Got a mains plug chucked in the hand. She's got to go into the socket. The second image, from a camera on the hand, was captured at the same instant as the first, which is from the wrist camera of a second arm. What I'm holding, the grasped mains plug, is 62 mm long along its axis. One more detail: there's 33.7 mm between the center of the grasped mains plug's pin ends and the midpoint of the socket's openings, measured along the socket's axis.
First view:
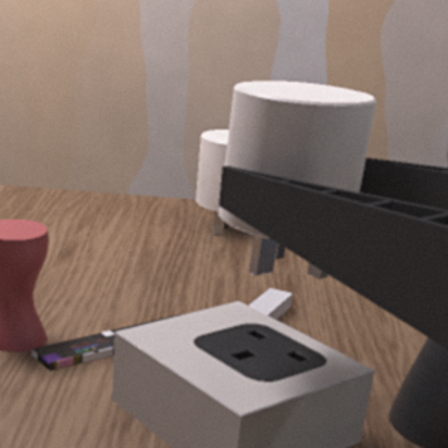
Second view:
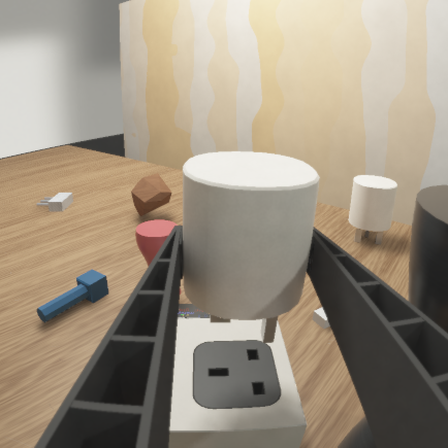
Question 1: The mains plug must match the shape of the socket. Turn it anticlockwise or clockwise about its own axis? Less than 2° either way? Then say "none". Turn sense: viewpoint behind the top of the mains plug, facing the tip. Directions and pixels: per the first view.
none

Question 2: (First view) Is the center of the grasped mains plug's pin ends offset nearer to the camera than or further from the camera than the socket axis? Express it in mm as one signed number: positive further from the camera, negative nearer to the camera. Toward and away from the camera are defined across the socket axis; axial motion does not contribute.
-2

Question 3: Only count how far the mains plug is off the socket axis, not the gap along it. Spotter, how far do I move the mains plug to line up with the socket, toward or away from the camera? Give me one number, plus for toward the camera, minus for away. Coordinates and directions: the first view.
-2 mm

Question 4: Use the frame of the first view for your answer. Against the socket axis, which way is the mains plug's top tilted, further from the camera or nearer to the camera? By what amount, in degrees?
1° further

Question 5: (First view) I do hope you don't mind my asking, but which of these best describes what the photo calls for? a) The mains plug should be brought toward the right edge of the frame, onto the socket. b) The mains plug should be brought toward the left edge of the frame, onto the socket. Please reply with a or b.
b

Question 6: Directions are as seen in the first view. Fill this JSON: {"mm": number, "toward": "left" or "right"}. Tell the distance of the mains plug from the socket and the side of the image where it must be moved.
{"mm": 2, "toward": "left"}

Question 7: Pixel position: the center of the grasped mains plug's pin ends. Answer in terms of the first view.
[276, 270]

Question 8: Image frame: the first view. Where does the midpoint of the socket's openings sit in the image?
[258, 350]

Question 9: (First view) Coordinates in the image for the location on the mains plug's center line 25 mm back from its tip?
[286, 202]

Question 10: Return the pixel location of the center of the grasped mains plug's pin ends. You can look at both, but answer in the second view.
[238, 320]

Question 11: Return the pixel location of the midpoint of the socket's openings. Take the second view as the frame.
[235, 371]

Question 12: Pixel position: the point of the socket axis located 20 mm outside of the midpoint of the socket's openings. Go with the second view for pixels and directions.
[236, 340]

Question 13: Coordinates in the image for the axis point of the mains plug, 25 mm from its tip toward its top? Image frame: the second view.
[243, 267]

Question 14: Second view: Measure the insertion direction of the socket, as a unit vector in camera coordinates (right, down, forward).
[0.01, 0.95, 0.32]

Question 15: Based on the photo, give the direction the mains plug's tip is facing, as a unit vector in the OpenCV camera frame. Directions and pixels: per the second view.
[-0.02, 0.94, 0.33]

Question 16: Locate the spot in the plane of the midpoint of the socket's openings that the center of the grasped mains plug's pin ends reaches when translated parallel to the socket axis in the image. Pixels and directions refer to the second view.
[235, 376]

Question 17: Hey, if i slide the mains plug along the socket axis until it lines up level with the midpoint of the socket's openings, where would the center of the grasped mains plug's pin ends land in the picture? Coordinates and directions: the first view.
[265, 353]

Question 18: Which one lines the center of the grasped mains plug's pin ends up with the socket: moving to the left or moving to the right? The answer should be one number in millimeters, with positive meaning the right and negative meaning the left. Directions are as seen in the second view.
0
